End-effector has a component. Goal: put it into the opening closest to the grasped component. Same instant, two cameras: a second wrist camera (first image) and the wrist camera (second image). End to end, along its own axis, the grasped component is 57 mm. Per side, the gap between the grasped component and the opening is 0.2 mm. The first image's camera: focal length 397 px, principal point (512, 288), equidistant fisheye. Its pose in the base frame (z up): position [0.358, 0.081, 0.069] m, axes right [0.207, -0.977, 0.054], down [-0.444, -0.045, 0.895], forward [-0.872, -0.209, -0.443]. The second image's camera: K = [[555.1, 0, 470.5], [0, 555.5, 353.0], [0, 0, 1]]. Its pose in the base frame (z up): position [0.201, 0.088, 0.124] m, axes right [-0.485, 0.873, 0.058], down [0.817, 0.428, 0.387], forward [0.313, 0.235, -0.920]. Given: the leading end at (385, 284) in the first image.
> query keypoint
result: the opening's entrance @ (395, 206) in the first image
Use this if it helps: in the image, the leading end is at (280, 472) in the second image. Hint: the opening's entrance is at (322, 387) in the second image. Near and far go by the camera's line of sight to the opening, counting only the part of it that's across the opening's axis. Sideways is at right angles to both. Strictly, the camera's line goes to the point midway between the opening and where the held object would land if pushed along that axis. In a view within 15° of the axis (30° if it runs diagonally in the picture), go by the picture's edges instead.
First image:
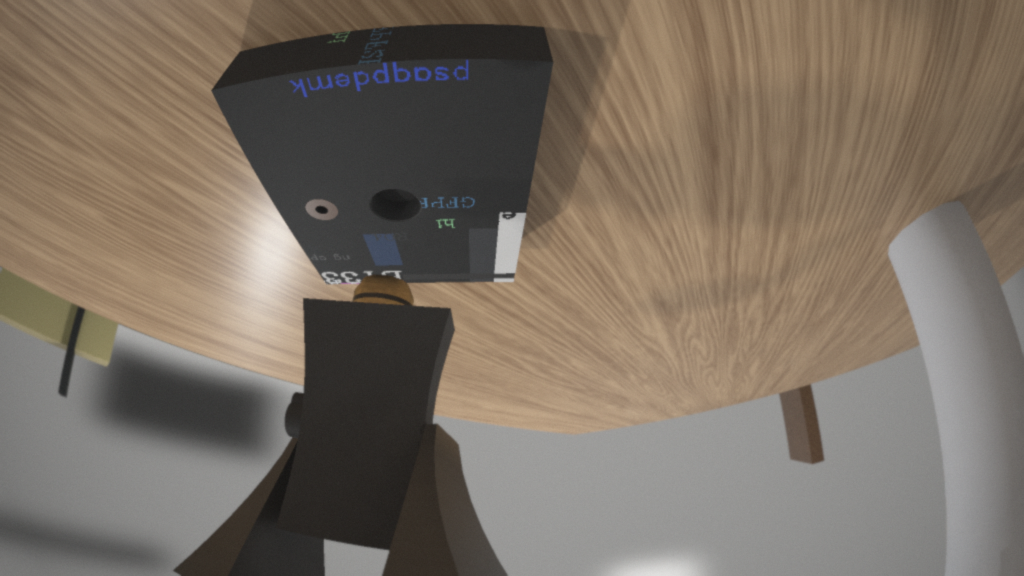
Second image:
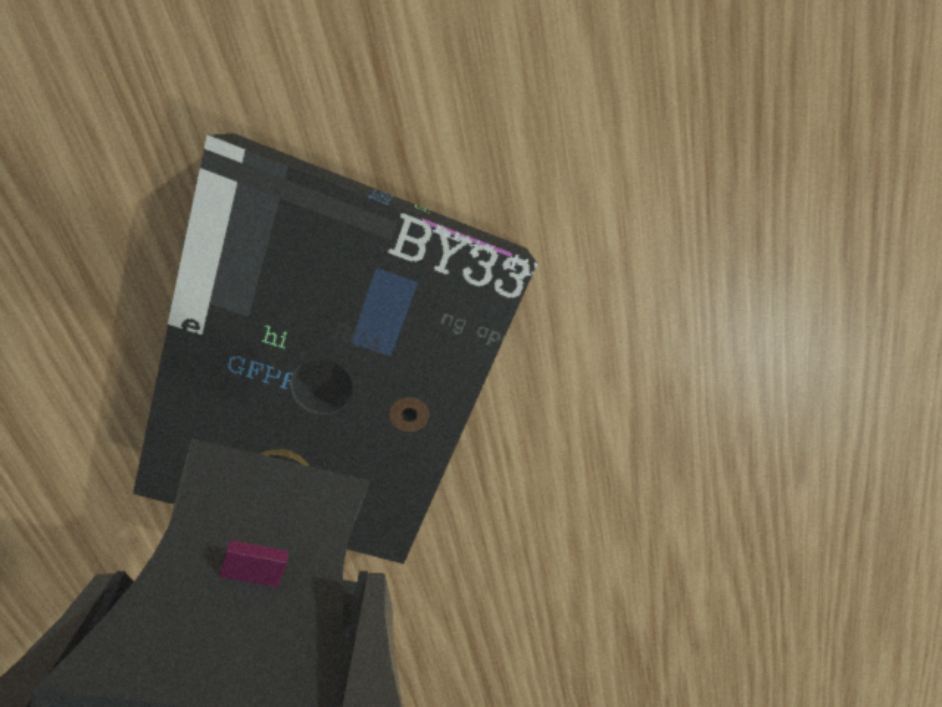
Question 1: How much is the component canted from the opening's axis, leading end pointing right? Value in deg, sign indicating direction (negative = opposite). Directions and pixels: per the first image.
3

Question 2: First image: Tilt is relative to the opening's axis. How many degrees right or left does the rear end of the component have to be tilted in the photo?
3° right.

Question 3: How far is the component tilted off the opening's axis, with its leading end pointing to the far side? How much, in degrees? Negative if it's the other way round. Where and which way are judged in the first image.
-5

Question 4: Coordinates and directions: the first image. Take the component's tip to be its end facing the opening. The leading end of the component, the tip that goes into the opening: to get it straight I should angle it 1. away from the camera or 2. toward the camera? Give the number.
1

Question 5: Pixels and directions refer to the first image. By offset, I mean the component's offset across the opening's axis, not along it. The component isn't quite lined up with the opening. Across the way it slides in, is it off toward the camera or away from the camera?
toward

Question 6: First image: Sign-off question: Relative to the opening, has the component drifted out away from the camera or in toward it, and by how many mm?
In toward the camera, 6.6 mm
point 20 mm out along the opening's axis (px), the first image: (387, 268)
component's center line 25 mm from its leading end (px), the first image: (371, 391)
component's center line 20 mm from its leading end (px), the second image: (260, 537)
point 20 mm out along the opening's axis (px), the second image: (304, 429)
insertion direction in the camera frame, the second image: [-0.06, -0.39, 0.92]
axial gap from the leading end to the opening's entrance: 28.0 mm
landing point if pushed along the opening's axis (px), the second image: (309, 407)
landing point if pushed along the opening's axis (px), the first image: (397, 191)

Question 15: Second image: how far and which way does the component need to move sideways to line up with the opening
1.0 mm right

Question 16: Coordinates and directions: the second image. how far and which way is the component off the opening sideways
1.0 mm left
